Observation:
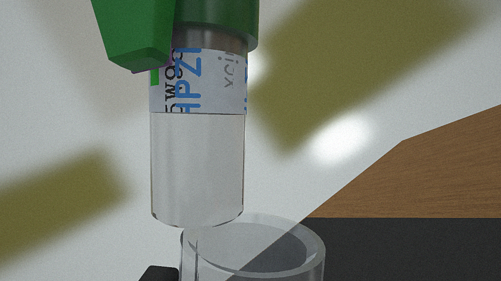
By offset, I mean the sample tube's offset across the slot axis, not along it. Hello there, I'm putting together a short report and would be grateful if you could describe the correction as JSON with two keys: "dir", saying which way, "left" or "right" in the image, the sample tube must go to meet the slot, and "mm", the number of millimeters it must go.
{"dir": "right", "mm": 12.9}
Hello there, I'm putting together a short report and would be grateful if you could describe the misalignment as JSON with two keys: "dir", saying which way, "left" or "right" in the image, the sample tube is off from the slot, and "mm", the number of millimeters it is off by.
{"dir": "left", "mm": 12.9}
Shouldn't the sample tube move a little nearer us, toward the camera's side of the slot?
Yes
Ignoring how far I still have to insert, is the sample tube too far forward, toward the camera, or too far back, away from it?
It's too far back.
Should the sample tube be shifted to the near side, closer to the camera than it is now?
Yes
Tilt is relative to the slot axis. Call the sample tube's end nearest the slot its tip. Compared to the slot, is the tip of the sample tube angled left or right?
Right.
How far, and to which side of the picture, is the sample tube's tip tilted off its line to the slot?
2° to the right
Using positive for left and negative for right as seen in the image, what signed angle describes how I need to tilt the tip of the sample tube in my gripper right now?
2°
